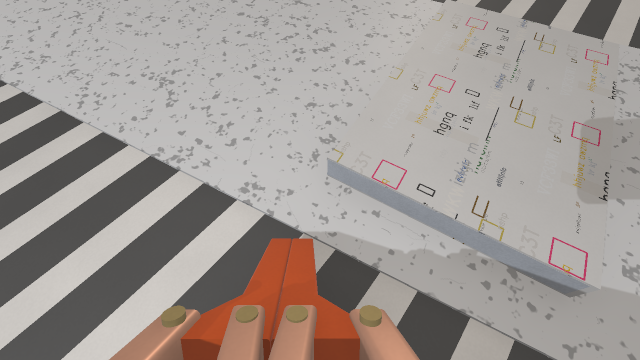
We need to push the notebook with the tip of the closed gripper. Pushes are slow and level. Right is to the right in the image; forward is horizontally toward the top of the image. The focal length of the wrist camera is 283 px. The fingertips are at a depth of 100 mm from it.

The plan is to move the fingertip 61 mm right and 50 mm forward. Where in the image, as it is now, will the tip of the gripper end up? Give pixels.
[434, 142]

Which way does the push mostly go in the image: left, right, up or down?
right

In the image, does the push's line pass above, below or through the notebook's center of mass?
Through it

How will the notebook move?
It slides along with almost no turn.

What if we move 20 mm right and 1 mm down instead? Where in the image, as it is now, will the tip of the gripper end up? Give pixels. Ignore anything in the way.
[350, 254]
